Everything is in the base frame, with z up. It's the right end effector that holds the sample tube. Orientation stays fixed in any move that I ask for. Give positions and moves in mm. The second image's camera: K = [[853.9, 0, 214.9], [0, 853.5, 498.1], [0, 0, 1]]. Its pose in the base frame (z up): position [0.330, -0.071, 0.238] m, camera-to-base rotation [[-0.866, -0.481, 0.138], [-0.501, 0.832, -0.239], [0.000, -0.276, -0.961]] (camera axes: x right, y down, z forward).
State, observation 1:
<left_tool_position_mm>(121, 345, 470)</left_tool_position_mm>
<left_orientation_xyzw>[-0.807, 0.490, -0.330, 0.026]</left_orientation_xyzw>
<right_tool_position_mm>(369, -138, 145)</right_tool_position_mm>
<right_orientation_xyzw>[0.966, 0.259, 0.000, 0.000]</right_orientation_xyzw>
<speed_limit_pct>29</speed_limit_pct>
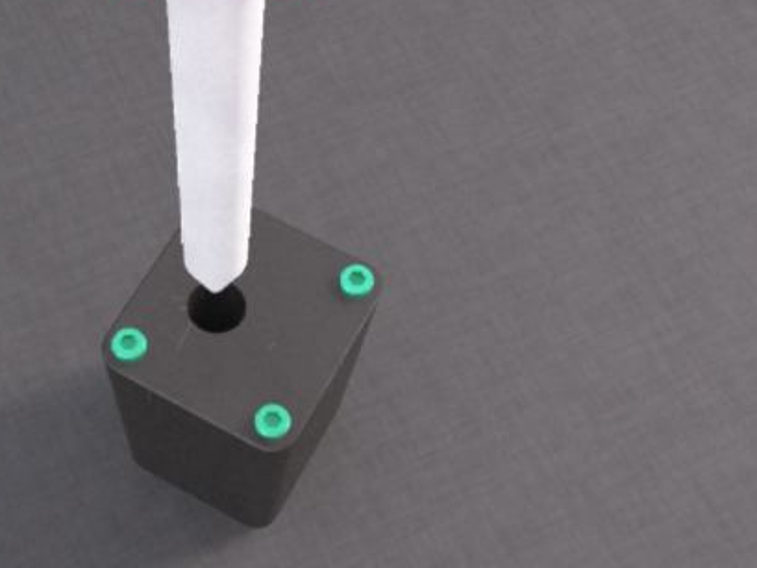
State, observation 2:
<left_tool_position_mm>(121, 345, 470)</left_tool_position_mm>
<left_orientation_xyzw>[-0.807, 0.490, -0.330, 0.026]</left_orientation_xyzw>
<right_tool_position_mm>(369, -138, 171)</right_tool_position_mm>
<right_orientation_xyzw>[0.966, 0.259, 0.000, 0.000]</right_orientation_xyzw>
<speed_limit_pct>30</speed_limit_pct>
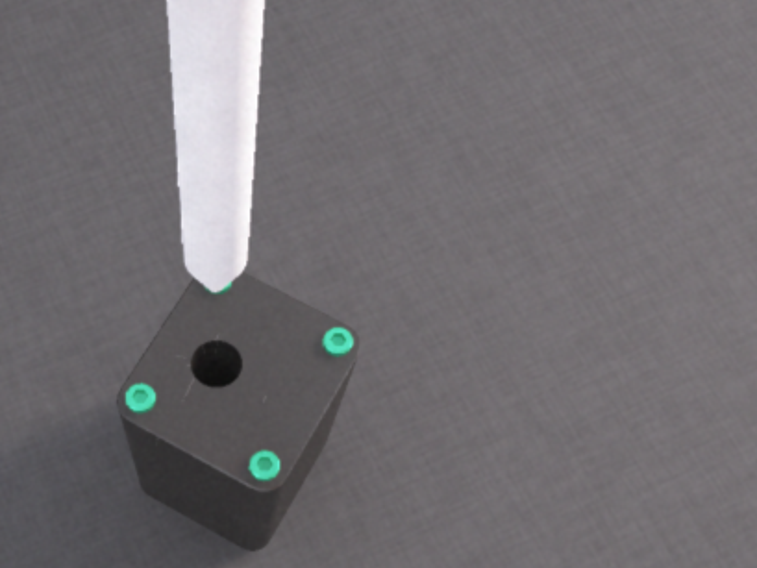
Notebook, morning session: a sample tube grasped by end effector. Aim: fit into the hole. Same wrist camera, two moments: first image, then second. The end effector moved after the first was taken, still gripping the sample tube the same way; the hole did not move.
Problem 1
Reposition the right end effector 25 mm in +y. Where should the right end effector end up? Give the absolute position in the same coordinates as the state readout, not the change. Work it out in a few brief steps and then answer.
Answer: Now at (369, -138, 171)
Move by (0, 25, 0)
x: 369 + 0 = 369
y: -138 + 25 = -113
z: 171 + 0 = 171
Final answer: (369, -113, 171)

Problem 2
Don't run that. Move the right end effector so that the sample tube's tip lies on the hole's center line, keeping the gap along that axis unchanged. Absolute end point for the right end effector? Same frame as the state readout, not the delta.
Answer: (371, -143, 171)

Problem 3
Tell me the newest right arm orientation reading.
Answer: [0.966, 0.259, 0.000, 0.000]
